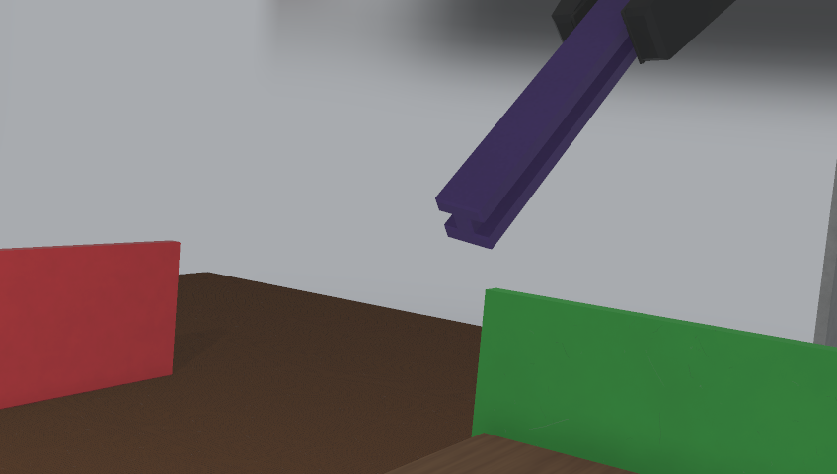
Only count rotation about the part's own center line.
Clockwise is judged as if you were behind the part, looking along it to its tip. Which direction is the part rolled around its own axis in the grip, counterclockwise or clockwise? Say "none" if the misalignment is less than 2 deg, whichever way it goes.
counterclockwise

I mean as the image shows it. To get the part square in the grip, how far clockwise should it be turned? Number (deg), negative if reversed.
-13.7

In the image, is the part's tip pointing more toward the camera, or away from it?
toward

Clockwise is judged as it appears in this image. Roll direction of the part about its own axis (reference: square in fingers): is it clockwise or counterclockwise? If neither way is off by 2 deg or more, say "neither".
clockwise
